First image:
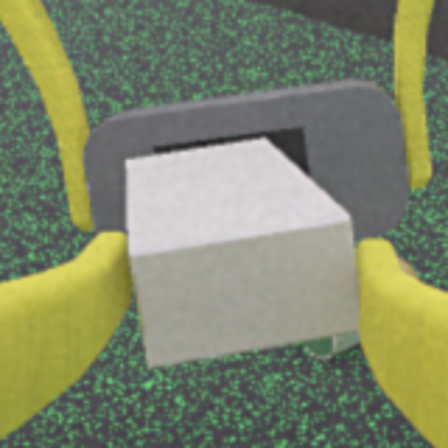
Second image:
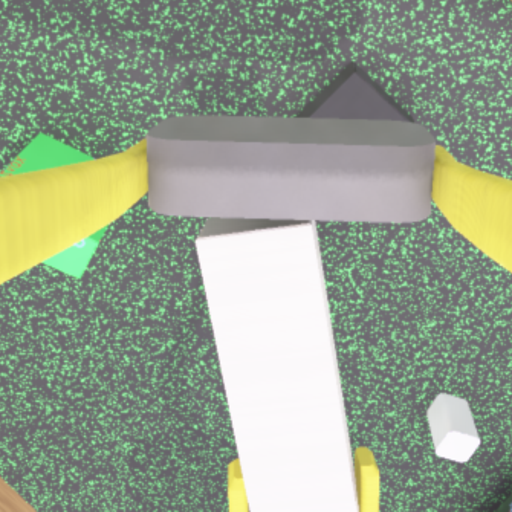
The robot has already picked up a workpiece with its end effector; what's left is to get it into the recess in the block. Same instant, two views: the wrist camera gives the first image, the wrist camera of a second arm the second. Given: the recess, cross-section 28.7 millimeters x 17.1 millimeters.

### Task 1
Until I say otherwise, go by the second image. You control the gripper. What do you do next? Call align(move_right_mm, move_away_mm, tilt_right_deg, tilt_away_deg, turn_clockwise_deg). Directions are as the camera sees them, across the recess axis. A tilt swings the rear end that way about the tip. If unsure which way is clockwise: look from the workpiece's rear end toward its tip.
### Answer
align(5.6, 0.2, -10, 0, 0)
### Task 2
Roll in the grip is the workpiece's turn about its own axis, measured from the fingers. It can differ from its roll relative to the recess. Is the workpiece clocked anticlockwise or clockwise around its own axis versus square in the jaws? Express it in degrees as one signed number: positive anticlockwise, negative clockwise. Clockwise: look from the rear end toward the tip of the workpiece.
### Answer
9
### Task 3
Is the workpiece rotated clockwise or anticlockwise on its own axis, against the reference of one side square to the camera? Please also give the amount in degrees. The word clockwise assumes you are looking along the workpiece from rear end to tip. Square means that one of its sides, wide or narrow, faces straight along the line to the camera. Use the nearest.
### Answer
Anticlockwise, 9 degrees
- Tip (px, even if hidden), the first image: (201, 186)
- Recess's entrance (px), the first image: (234, 180)
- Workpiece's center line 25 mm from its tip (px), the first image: (212, 209)
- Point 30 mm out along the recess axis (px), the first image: (220, 211)
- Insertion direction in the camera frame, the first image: [0.04, -0.20, 0.98]
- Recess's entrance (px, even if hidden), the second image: (281, 197)
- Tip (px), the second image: (256, 220)
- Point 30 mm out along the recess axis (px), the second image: (279, 318)
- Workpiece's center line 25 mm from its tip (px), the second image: (273, 319)
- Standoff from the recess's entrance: 5 mm
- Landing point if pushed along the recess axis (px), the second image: (256, 197)
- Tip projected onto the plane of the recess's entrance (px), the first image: (204, 181)
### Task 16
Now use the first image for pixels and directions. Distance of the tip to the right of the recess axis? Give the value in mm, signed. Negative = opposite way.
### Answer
-6
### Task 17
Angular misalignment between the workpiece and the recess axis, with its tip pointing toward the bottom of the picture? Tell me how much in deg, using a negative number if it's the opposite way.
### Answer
1
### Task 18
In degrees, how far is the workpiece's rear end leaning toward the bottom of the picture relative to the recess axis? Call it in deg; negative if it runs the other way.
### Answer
-1
